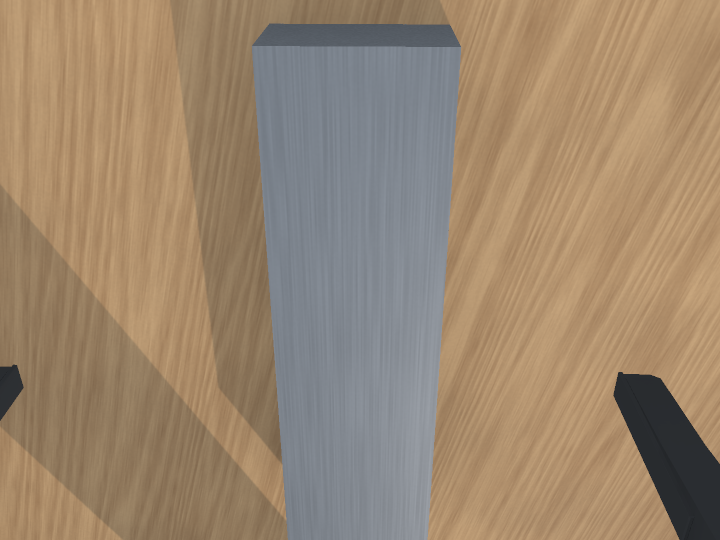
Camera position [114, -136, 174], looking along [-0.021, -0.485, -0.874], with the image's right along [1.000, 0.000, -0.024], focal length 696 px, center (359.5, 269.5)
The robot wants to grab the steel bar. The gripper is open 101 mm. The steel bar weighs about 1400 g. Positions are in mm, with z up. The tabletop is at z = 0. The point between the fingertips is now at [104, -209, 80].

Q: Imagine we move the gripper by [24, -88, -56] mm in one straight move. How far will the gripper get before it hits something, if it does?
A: All the way
